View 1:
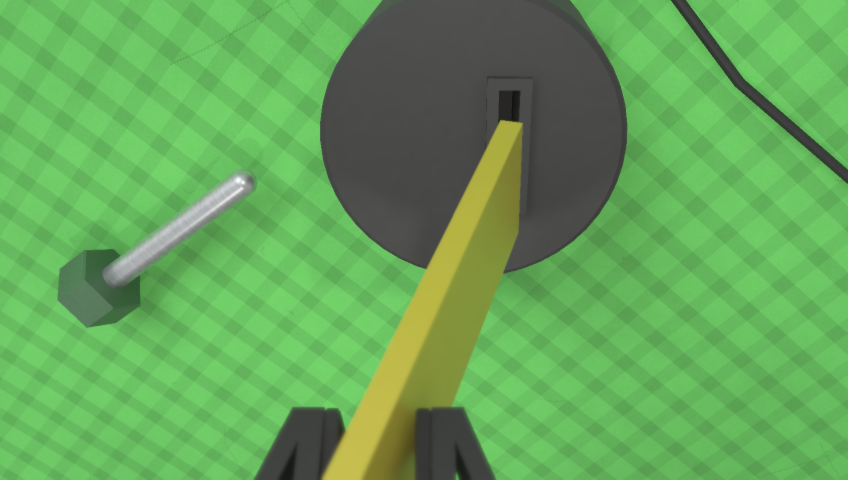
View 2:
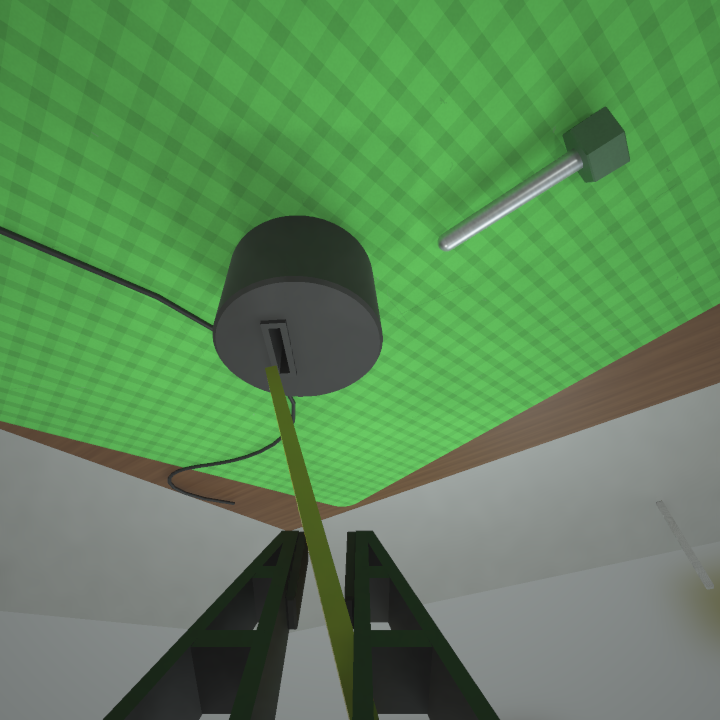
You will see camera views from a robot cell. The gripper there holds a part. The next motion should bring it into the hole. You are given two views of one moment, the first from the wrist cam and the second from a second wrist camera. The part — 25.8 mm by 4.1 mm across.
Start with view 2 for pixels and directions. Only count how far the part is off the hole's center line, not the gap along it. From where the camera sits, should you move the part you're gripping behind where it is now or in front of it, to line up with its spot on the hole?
In front

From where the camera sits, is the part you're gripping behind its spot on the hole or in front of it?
Behind

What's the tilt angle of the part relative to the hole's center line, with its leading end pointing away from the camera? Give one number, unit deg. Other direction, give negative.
17

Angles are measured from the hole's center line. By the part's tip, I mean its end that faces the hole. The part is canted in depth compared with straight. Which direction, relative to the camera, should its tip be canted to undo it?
Toward the camera

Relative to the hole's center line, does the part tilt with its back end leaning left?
no

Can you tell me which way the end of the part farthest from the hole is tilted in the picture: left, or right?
Right

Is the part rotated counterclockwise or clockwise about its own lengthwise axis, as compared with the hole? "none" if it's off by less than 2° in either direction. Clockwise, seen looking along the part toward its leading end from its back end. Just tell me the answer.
none
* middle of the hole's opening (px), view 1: (507, 149)
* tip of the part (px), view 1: (510, 178)
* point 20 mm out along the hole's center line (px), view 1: (510, 184)
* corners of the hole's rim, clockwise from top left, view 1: (499, 90), (520, 90), (515, 204), (495, 204)
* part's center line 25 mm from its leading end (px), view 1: (474, 261)
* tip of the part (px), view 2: (276, 394)
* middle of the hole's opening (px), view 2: (279, 352)
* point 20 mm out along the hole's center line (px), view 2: (276, 391)
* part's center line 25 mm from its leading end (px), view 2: (289, 441)
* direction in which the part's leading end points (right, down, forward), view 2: [-0.32, -0.52, 0.79]
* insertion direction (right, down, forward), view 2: [-0.07, -0.74, 0.67]
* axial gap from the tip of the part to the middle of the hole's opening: 20 mm
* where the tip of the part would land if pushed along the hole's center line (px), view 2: (280, 354)
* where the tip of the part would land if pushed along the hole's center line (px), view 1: (507, 143)

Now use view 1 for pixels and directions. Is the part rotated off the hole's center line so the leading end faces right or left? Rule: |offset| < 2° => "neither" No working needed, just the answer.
right

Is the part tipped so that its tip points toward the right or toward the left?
Its tip points toward the right.
